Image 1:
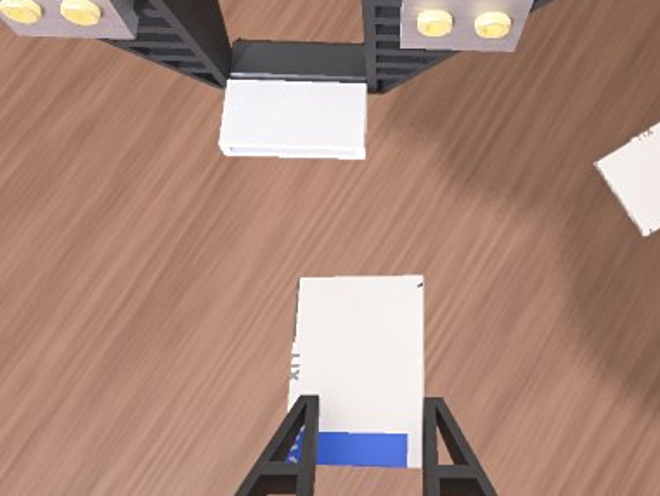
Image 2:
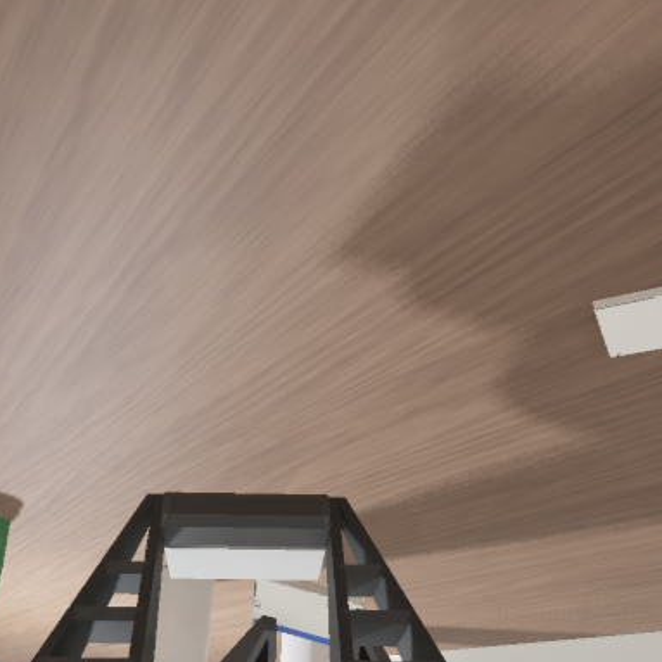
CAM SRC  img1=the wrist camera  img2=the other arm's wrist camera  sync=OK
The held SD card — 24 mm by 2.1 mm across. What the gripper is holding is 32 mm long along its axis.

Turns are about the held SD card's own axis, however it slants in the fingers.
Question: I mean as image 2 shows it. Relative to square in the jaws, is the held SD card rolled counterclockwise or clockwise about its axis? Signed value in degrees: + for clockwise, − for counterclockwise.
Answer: 14
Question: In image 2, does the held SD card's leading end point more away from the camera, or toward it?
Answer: Toward
